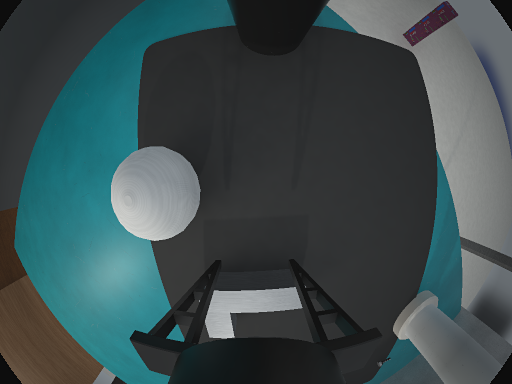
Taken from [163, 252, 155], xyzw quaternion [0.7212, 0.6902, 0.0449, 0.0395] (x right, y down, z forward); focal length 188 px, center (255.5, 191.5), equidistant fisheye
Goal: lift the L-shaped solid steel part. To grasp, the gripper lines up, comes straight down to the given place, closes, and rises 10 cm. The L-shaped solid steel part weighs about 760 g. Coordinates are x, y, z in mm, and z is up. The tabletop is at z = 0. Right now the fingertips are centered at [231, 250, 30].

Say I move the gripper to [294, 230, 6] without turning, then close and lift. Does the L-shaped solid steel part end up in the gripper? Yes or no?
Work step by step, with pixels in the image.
Open fingertips: [213, 304] and [262, 305]
Their height above the table: 6 mm
Way in: a finger hits the L-shaped solid steel part at [208, 318].
Answer: No
